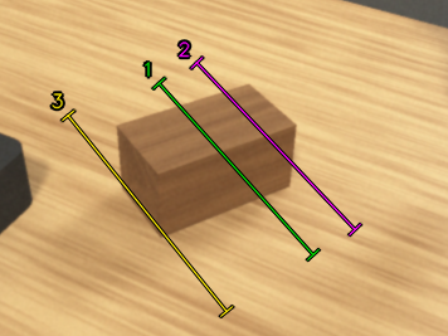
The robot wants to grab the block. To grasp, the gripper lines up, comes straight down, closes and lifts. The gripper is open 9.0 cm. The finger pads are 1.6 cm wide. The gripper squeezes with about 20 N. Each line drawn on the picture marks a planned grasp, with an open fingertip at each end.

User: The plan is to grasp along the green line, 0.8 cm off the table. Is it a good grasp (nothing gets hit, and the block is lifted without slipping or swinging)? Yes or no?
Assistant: Yes
